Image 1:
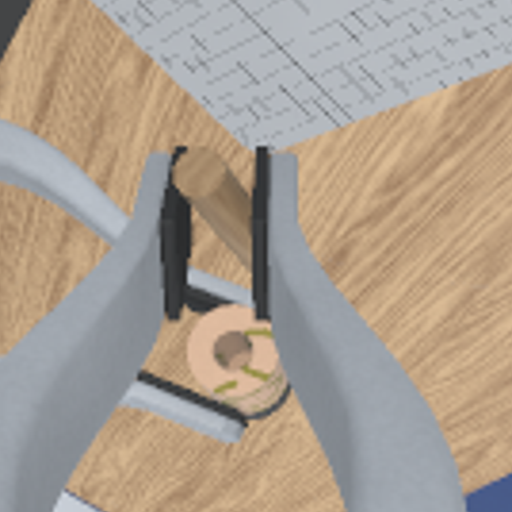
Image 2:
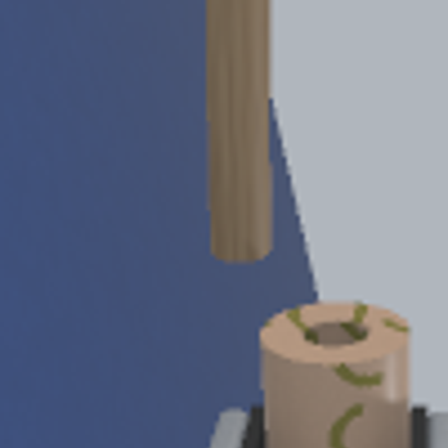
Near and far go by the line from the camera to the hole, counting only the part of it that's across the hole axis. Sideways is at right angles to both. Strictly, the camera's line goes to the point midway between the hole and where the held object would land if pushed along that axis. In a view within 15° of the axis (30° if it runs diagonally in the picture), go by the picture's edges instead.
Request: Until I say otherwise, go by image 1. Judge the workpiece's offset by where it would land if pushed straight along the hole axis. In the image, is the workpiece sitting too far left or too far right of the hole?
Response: Right
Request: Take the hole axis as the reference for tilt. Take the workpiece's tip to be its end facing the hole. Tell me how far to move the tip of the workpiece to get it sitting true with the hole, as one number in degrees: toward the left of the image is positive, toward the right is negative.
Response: 6.2°
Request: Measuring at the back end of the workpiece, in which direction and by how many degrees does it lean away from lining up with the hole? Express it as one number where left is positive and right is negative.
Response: +6.2°
